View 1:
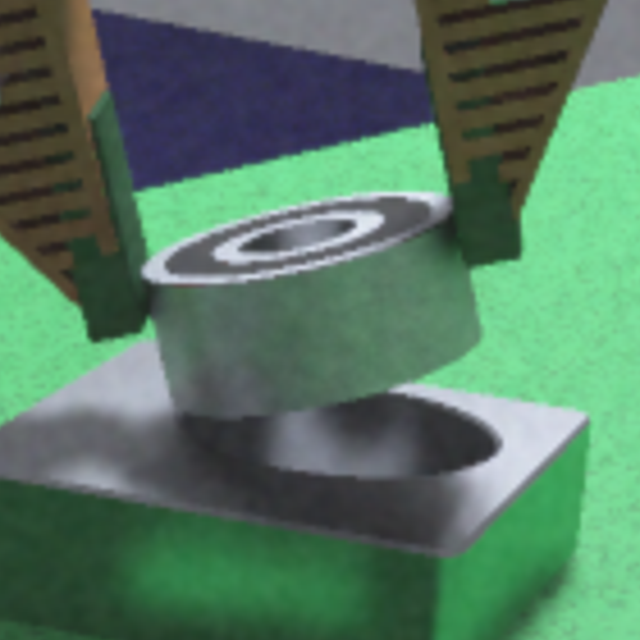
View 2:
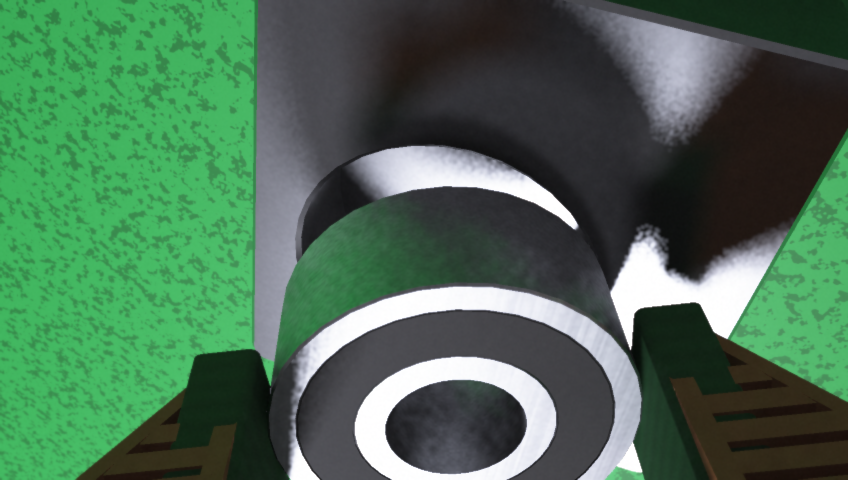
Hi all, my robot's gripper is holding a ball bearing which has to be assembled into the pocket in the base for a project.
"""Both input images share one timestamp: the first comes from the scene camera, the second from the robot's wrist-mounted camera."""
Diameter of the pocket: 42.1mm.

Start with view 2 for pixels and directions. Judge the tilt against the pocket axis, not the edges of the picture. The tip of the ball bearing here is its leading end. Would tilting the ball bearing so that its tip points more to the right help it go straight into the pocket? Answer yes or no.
yes
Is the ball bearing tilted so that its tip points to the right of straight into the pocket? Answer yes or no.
no
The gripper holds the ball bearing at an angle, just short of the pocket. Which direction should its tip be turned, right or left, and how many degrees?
Right, 16 degrees
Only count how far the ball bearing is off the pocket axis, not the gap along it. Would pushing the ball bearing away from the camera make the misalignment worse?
No
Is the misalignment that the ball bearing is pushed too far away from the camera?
No
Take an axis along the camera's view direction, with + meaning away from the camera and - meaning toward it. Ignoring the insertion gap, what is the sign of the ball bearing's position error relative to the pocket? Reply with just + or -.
-
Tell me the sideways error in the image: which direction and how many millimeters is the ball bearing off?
Right, 2.2 mm
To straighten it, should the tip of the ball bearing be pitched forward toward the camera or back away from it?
The tip should be pitched forward toward the camera.
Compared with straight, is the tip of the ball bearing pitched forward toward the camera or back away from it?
The tip is pitched back away from the camera.
